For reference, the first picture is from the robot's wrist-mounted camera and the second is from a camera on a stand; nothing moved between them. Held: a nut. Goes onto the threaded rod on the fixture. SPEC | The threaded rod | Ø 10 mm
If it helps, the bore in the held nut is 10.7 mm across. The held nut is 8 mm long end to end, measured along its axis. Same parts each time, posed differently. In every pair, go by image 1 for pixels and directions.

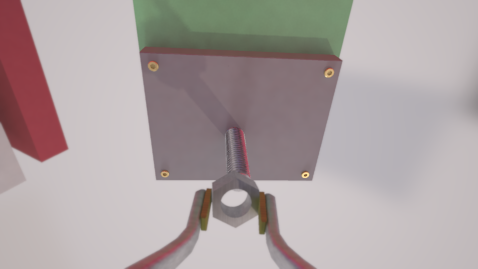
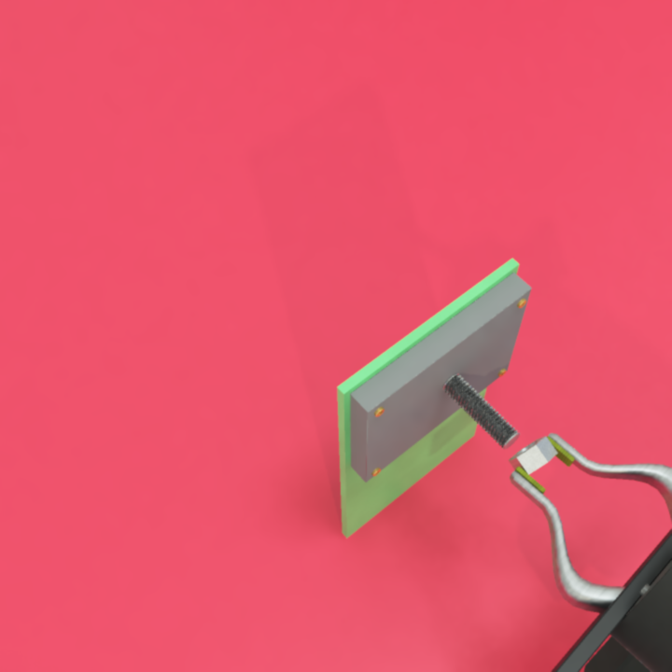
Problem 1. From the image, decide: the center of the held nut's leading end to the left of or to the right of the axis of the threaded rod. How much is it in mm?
2.5 mm left

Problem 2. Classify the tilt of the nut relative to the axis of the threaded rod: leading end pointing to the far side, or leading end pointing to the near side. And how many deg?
19° to the far side

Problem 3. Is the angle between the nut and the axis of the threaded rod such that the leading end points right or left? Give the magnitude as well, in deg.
5° left

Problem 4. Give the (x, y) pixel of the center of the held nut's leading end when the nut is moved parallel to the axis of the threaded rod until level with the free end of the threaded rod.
[232, 183]

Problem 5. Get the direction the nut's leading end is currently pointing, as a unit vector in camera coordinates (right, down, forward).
[-0.13, -0.20, 0.97]

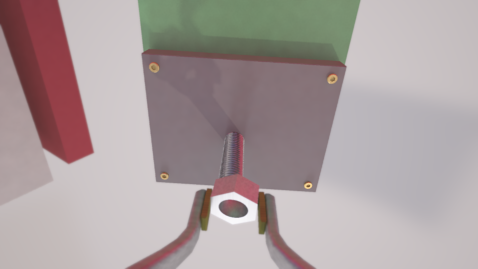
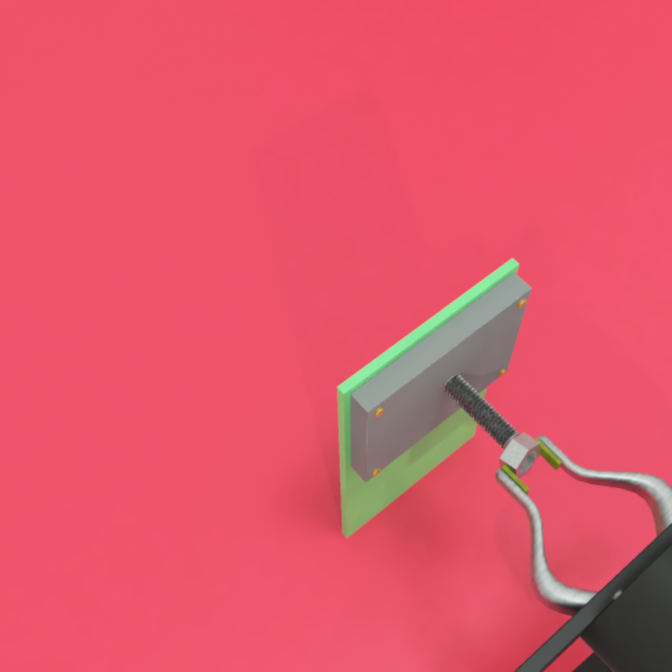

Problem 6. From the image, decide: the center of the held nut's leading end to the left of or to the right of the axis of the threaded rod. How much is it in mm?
2.8 mm right

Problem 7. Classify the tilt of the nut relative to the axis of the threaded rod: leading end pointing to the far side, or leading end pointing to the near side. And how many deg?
11° to the near side

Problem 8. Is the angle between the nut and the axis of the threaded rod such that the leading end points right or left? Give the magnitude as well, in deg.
6° right

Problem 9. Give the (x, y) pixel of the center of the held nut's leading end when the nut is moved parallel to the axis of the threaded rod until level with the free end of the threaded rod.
[237, 185]

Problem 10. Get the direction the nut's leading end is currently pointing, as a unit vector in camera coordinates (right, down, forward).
[0.15, -0.62, 0.77]

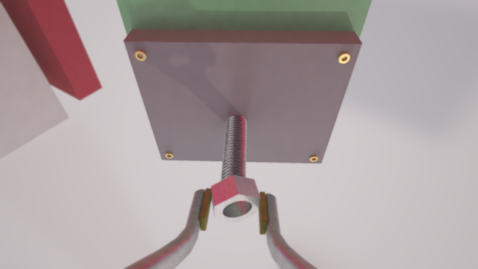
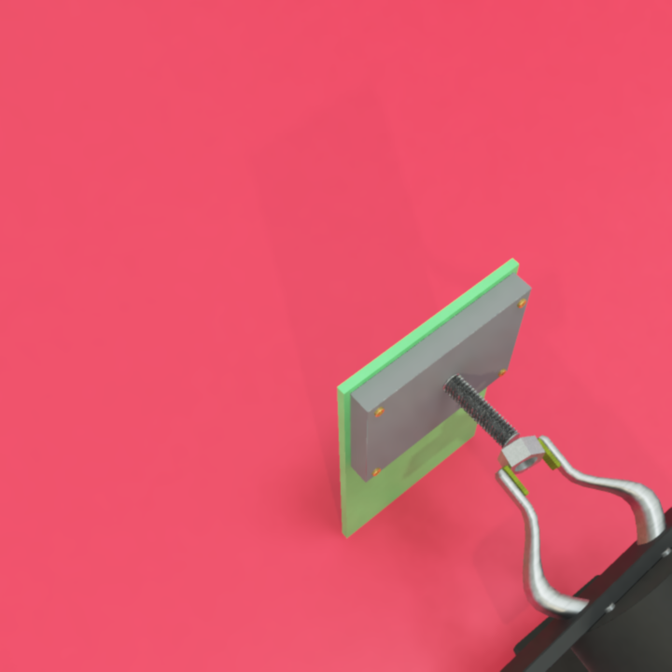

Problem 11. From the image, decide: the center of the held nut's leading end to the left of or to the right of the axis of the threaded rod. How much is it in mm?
0.1 mm left

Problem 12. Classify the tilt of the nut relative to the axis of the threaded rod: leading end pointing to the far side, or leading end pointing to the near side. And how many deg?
1° to the far side

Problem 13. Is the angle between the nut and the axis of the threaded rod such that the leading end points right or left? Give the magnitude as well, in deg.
15° left

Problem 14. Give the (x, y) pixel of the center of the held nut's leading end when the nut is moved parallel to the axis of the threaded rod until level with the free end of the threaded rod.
[232, 184]

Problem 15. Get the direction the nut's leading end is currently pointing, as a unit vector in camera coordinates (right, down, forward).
[-0.23, -0.68, 0.70]
